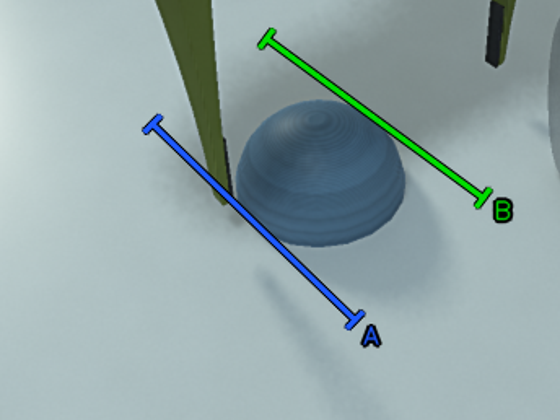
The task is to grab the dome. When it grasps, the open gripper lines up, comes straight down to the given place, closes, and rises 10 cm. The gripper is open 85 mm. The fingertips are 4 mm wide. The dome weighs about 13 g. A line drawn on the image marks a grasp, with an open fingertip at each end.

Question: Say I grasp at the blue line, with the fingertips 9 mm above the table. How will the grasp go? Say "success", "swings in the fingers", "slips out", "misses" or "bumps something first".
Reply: misses
